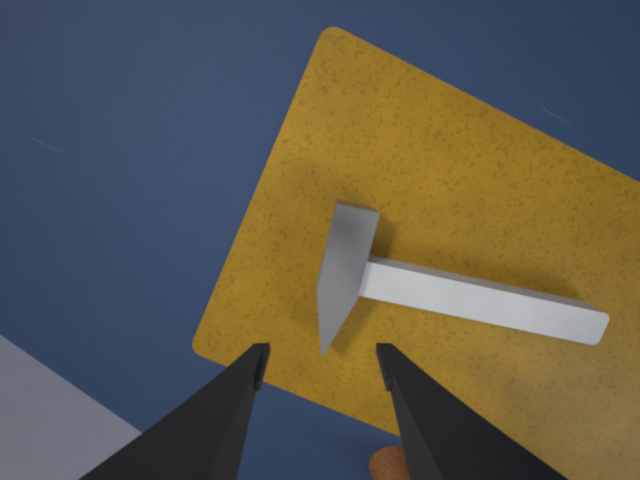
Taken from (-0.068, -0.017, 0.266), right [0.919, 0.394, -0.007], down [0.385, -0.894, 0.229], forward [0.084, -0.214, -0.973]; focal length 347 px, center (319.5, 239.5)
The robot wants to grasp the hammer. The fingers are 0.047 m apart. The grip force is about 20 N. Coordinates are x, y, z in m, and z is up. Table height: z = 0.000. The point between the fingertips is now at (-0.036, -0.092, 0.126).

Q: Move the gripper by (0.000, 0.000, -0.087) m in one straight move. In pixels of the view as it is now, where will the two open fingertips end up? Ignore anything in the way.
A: (288, 280) and (356, 280)

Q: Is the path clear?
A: Yes.
